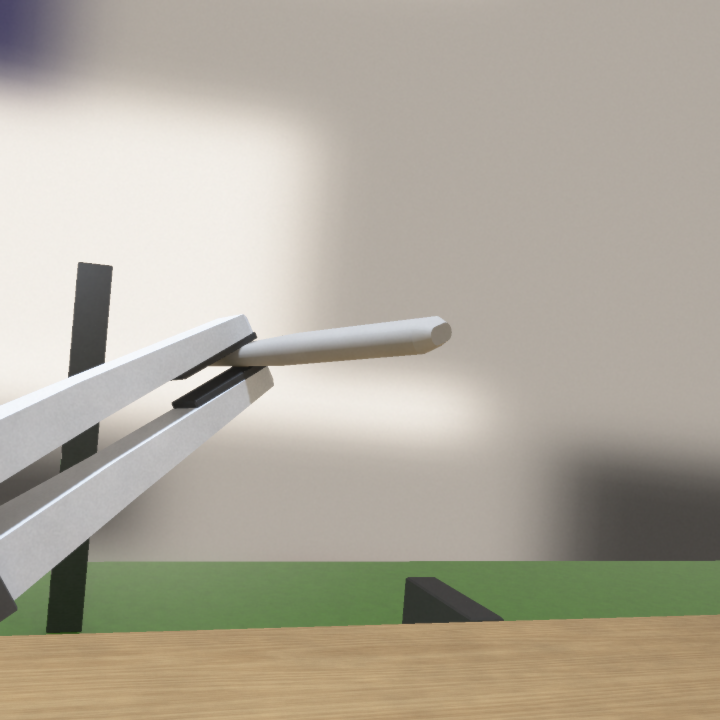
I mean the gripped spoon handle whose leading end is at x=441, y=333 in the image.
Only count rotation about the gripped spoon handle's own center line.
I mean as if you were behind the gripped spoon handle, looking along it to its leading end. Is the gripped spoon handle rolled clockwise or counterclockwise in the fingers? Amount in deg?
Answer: 8° counterclockwise
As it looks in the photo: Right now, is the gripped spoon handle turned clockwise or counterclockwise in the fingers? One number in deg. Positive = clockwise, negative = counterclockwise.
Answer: 8
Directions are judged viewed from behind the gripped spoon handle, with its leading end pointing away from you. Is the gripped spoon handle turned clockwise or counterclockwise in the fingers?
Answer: counterclockwise
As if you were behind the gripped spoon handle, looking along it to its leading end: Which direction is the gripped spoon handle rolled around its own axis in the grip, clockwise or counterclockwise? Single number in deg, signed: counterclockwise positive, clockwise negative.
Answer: 8
